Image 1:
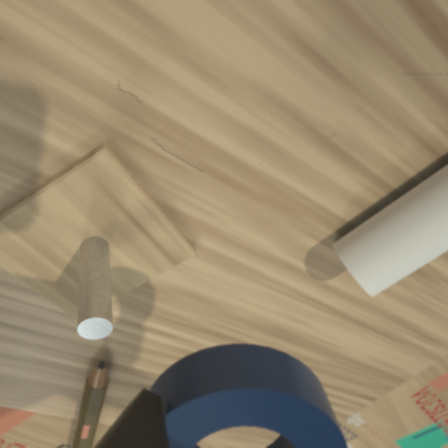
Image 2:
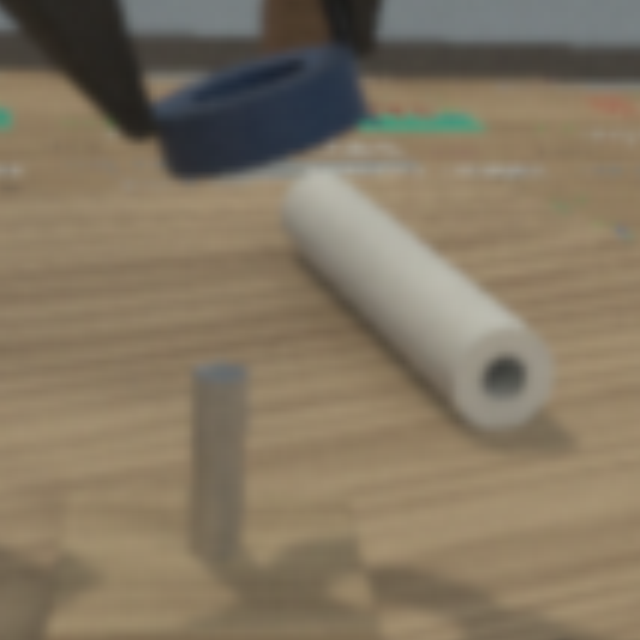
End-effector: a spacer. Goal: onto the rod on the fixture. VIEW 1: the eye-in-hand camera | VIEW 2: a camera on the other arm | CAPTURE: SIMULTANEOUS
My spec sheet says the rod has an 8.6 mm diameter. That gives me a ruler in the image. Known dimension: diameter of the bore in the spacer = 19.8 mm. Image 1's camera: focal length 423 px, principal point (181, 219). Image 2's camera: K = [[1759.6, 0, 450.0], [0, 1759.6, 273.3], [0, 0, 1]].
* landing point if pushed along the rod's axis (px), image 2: (261, 319)
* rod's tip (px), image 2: (221, 372)
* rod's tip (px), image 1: (95, 328)
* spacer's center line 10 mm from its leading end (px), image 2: (250, 85)
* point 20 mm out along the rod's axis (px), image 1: (95, 406)
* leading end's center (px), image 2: (268, 143)
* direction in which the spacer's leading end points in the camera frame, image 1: [0.00, -0.37, 0.93]
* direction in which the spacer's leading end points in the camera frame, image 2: [0.27, 0.92, 0.30]

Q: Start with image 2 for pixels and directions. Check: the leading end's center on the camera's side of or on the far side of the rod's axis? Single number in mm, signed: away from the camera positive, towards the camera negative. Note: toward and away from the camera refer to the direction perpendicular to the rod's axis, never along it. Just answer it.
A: +27.2

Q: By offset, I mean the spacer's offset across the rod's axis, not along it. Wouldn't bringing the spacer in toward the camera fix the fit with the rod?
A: Yes
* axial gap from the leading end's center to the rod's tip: 30.5 mm
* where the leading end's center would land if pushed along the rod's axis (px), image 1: (202, 295)
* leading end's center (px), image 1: (235, 418)

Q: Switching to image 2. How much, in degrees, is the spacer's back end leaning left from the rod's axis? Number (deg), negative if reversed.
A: +19

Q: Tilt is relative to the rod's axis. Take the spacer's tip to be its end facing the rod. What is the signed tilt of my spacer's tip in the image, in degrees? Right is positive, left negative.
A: 19°
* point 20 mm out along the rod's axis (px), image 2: (224, 247)
